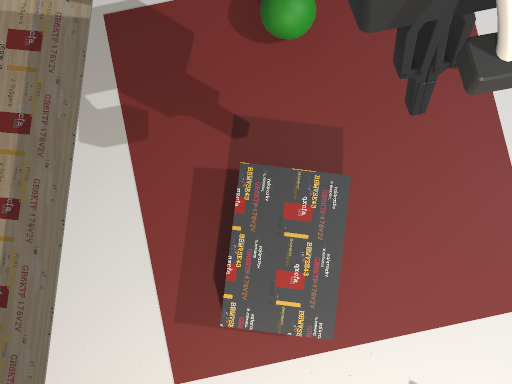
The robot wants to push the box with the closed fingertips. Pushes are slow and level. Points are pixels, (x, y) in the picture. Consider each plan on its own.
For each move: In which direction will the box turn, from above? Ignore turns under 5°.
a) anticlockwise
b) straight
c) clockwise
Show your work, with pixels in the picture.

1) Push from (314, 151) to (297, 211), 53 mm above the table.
Center of mass: (284, 249)
Looking along the push, its line passes 2 mm left of the center of mass.
That leaves almost no lever to turn it.
Answer: b

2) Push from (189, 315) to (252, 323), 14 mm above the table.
Center of mass: (284, 249)
Looking along the push, its line passes 88 mm right of the center of mass.
Pushing on the right turns it counterclockwise.
Answer: a

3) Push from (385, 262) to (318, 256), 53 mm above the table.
Center of mass: (284, 249)
Looking along the push, its line passes 3 mm left of the center of mass.
That leaves almost no lever to turn it.
Answer: b

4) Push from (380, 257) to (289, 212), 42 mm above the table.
Center of mass: (284, 249)
Looking along the push, its line passes 39 mm right of the center of mass.
Pushing on the right turns it counterclockwise.
Answer: a

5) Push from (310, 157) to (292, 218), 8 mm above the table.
Center of mass: (284, 249)
Looking along the push, its line passes 1 mm right of the center of mass.
That leaves almost no lever to turn it.
Answer: b
